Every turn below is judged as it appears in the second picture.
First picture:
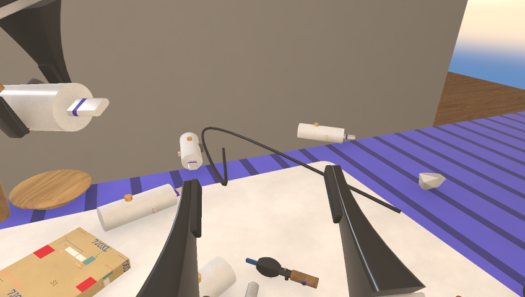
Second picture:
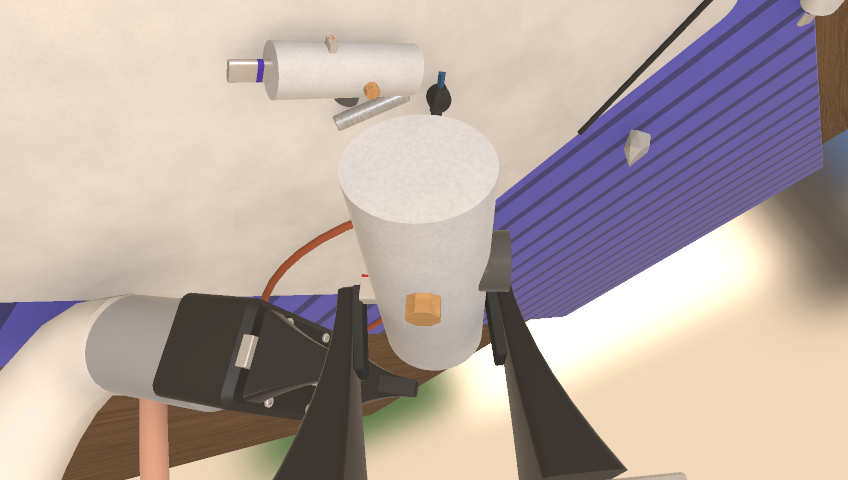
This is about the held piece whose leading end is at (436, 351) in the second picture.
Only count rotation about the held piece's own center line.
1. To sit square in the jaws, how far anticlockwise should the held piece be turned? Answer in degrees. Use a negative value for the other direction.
8
